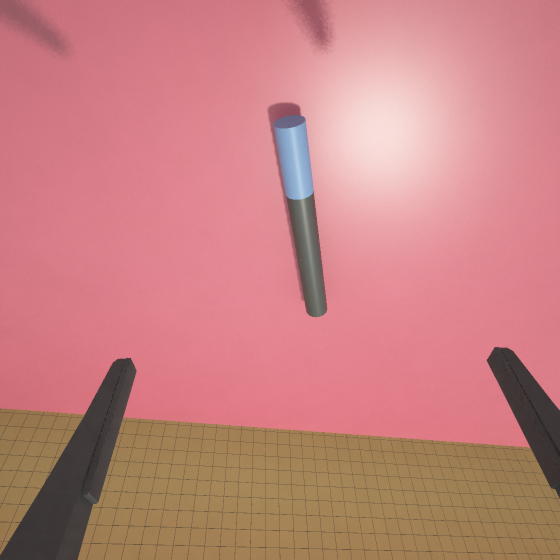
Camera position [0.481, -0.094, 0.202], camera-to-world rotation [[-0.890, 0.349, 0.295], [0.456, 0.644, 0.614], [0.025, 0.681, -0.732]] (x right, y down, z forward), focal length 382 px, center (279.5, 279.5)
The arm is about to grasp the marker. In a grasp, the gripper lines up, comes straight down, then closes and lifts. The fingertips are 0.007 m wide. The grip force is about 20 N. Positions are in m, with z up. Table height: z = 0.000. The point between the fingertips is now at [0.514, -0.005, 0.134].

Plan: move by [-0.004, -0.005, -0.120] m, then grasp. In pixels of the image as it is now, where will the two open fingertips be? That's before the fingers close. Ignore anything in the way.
[192, 160] and [397, 154]

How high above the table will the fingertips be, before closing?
0.014 m

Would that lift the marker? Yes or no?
No

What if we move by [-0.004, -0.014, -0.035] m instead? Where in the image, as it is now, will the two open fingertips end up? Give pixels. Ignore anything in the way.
[142, 251] and [454, 242]

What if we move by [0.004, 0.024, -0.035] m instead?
[190, 324] and [449, 316]

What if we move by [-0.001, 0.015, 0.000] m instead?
[170, 386] and [499, 377]

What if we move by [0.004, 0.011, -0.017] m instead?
[157, 342] and [459, 333]

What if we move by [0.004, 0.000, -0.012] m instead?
[133, 337] and [460, 327]

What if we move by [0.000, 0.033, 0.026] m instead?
[188, 494] and [540, 483]

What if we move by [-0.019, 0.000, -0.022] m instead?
[197, 289] and [521, 280]

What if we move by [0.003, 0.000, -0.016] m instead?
[138, 324] and [457, 315]
